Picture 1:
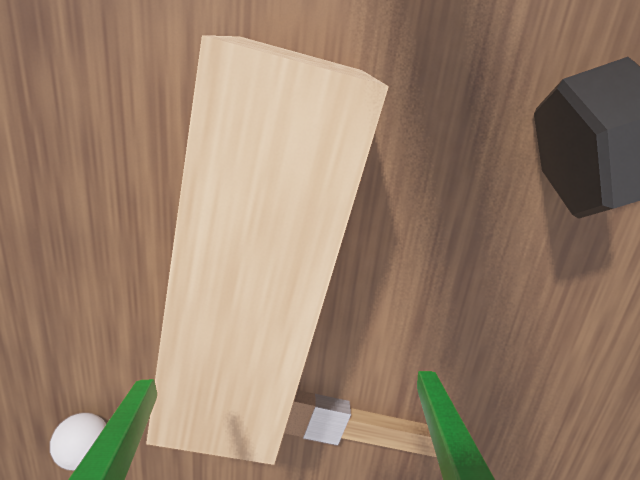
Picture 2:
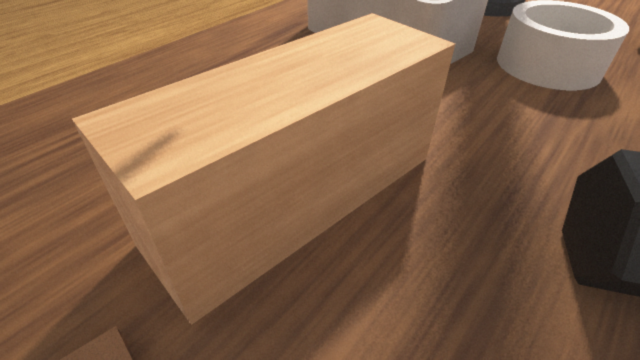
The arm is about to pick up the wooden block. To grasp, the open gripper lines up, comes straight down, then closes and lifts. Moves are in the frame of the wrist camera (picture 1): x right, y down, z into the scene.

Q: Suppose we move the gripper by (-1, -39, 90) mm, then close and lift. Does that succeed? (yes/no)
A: no
